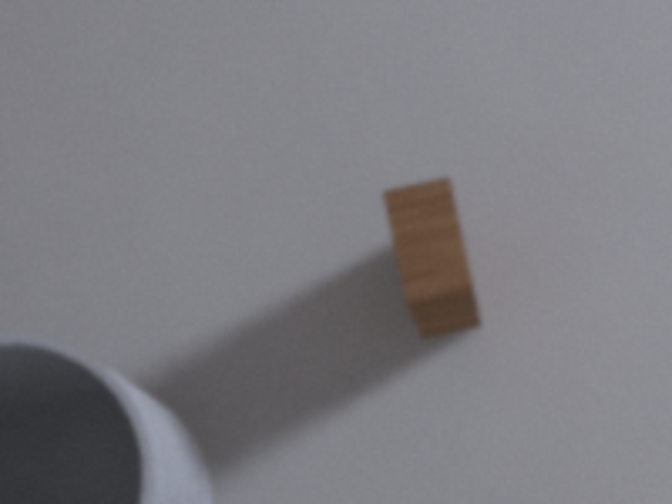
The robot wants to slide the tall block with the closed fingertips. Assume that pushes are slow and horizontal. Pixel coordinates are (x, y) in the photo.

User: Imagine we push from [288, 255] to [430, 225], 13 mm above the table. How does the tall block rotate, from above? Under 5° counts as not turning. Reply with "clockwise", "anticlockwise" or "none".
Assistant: clockwise
